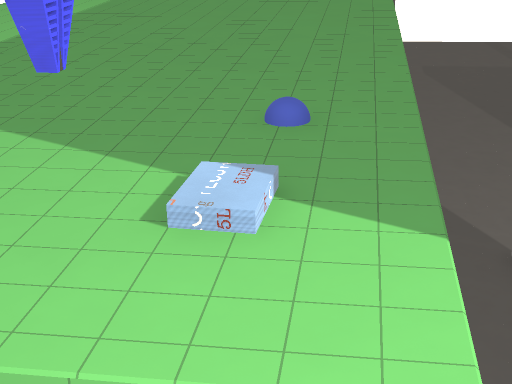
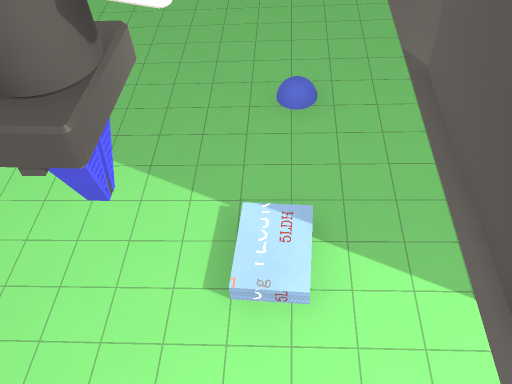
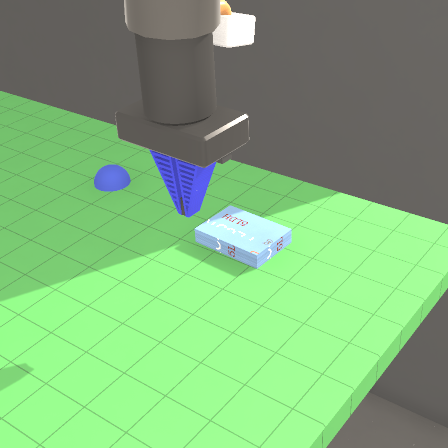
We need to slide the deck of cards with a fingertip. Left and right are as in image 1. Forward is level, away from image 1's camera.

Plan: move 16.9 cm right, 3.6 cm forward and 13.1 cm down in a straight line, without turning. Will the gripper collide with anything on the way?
Yes
